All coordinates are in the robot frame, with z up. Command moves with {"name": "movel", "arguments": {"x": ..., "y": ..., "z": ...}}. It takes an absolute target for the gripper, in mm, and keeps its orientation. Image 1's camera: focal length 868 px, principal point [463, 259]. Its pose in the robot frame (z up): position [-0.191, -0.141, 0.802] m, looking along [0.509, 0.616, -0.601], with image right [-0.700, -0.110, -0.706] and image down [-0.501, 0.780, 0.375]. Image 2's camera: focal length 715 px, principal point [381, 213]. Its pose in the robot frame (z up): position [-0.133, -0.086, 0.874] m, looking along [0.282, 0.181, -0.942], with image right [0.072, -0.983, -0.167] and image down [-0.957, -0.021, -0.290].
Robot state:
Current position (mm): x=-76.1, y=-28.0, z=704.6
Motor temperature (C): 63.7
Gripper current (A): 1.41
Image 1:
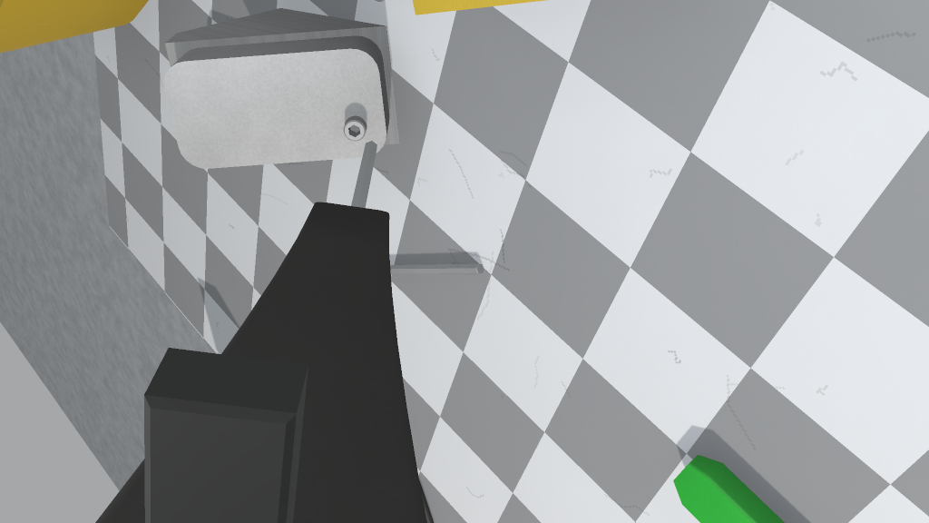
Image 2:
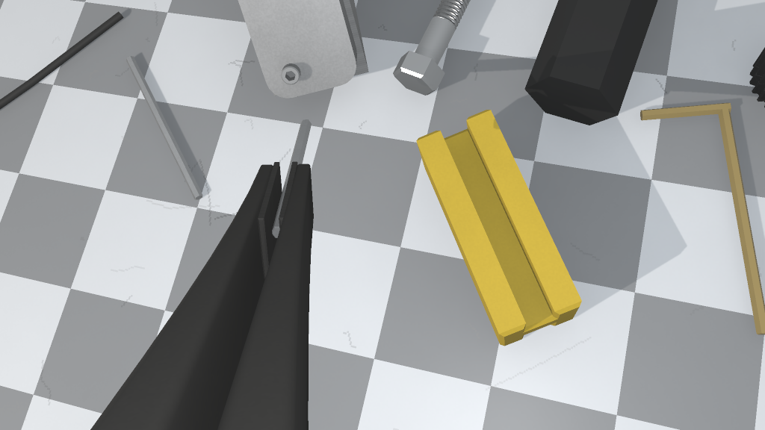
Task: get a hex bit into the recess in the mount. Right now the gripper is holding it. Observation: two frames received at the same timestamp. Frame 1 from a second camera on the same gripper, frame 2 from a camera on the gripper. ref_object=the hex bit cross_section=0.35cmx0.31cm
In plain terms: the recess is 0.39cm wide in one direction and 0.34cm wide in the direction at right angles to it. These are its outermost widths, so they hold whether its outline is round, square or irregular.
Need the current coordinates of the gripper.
x=-76.1, y=-28.0, z=704.6
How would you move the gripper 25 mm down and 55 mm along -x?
{"name": "movel", "arguments": {"x": -131.1, "y": -28.0, "z": 679.6}}
